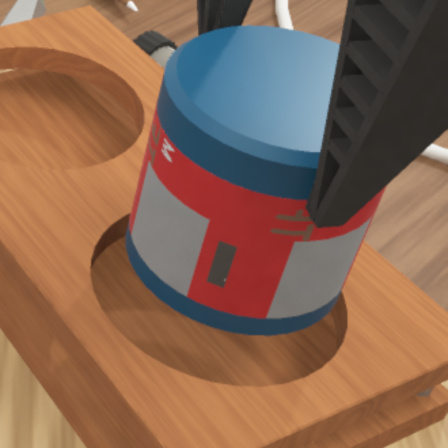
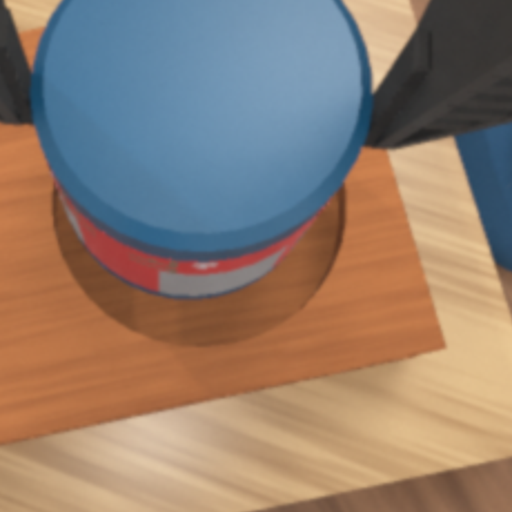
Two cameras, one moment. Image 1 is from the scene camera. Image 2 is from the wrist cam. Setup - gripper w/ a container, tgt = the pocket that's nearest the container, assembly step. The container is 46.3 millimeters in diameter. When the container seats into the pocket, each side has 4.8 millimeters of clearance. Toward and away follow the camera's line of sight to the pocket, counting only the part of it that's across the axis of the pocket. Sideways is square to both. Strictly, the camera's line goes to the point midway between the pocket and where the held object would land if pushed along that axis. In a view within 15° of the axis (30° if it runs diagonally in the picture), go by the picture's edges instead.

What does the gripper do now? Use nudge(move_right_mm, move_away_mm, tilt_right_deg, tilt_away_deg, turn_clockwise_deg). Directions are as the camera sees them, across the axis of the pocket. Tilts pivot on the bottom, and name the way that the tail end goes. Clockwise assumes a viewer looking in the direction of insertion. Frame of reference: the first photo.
nudge(-1.0, -3.5, 0, 0, 0)
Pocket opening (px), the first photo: (216, 285)
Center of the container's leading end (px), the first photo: (229, 262)
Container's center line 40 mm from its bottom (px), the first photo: (276, 117)
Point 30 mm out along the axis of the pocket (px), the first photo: (250, 182)
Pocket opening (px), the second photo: (197, 199)
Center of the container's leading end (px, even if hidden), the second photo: (187, 177)
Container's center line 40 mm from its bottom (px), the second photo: (197, 100)
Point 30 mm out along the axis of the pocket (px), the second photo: (207, 151)
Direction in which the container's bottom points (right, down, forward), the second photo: [0.07, 0.23, 0.97]
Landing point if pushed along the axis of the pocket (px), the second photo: (186, 184)
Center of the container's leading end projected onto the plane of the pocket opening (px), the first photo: (224, 277)
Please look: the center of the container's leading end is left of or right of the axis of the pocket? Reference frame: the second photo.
Left
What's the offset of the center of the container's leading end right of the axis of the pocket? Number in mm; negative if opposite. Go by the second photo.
-3
